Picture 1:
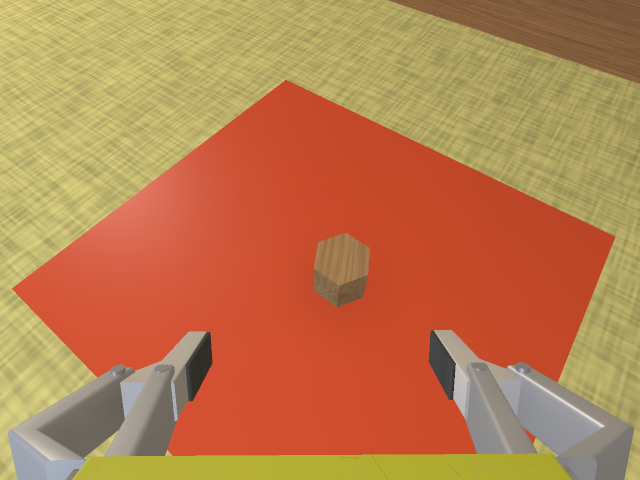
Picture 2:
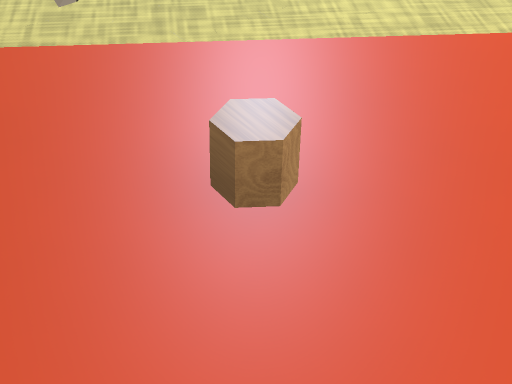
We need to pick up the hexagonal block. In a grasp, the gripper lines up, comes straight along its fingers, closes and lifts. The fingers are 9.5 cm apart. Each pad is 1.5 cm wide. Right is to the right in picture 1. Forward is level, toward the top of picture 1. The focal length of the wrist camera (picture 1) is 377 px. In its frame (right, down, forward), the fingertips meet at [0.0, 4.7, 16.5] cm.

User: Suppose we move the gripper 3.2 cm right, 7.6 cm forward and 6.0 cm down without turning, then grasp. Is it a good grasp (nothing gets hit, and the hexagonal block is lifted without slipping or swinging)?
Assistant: Yes.

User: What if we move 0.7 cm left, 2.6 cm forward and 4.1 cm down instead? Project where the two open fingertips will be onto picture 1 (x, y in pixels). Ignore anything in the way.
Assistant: [224, 322] and [392, 321]

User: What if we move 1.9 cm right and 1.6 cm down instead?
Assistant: [260, 357] and [461, 356]

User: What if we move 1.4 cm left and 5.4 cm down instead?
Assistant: [211, 376] and [381, 375]

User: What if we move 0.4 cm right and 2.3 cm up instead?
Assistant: [206, 329] and [453, 328]

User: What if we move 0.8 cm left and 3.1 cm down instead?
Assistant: [210, 365] and [398, 364]

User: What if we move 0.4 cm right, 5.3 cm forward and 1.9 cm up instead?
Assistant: [227, 224] and [429, 223]
